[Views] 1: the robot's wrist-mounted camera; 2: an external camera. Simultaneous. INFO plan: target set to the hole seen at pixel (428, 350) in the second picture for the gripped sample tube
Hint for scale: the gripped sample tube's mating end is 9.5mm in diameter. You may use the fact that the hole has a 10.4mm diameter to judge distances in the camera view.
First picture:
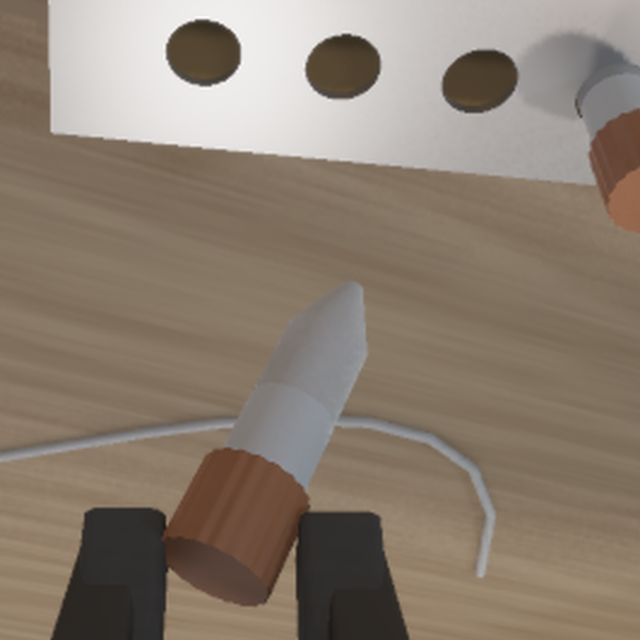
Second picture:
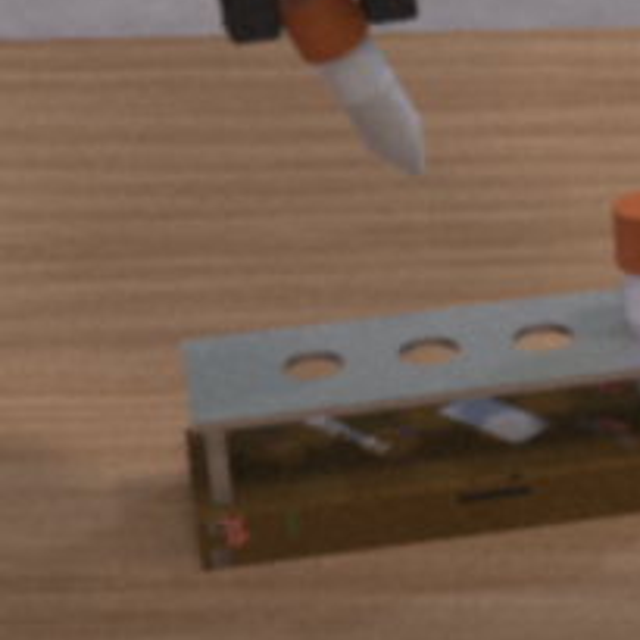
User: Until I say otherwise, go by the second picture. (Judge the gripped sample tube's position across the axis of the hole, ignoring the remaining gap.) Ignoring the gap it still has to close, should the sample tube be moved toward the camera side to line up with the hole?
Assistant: No
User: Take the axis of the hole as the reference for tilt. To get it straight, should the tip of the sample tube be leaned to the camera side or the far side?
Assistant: Lean it 10° to the camera side.
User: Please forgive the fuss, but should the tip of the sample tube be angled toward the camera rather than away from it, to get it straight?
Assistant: Yes
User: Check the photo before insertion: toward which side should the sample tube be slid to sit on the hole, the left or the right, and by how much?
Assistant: The left, 0.9 mm
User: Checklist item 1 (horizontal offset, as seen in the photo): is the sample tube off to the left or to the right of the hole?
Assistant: Right
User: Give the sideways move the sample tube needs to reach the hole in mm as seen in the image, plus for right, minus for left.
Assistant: -0.9 mm
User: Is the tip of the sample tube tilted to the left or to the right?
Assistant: The tip is tilted to the right.
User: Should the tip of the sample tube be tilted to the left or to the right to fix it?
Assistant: The tip should be tilted to the left.
